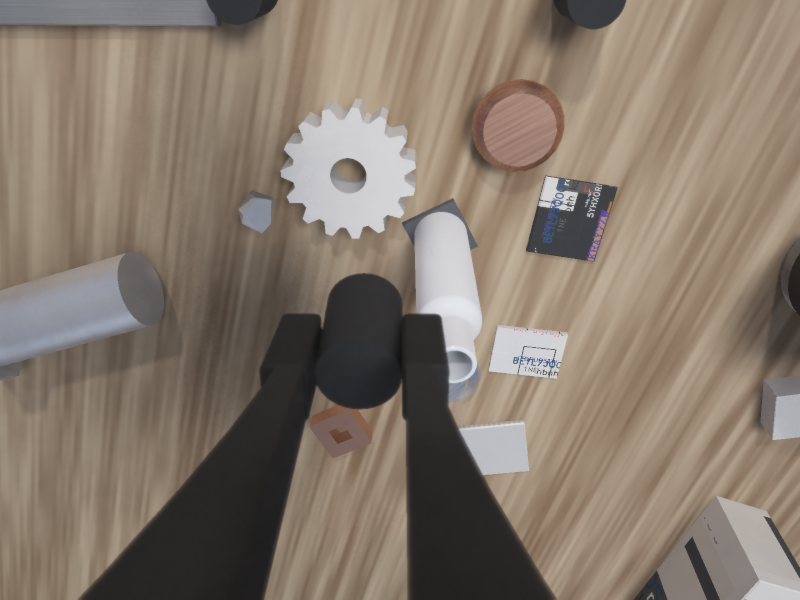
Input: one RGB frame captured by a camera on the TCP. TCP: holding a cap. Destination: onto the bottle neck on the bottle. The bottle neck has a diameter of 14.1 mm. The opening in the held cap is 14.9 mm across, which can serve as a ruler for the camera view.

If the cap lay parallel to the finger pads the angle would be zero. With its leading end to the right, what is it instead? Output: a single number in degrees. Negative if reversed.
0
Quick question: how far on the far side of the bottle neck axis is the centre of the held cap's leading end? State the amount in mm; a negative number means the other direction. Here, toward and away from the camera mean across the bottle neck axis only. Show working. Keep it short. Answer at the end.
Leading end at (365, 304), bottle neck at (453, 365)
Gap along the axis ≈ 23.2 mm
Pushed straight on, it lands at (369, 259)
Its miss has a component of 107.4 px nearer to the camera
Scale that way ≈ 2.85 px/mm
Offset = 107.4 / 2.85 = 37.7 mm
So: -37.7
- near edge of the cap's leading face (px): (362, 272)
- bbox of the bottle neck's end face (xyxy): [430, 347, 476, 383]
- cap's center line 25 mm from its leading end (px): (359, 368)
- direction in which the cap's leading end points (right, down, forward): [0.01, -0.52, 0.85]
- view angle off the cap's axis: 33°
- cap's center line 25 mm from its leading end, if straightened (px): (359, 368)
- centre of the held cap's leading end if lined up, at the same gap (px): (459, 417)
